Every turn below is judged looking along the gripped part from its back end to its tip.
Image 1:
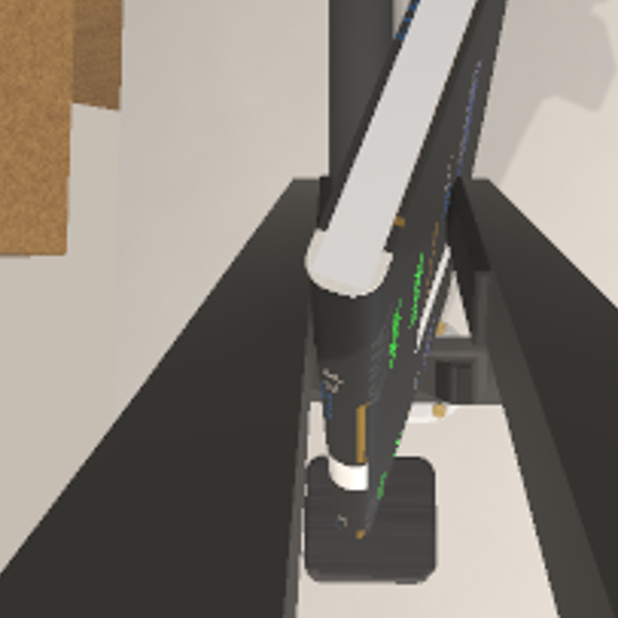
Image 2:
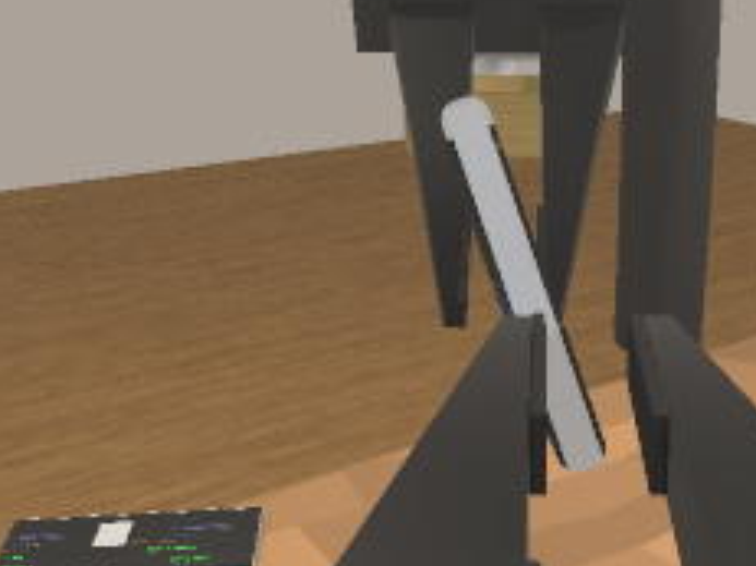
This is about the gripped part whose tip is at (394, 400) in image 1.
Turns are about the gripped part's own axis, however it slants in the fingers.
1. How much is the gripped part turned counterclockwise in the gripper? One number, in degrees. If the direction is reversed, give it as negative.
-20
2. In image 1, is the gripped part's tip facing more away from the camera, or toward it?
Away
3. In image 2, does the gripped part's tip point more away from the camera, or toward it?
Toward
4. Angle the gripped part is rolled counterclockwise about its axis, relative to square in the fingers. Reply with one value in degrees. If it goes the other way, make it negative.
-20
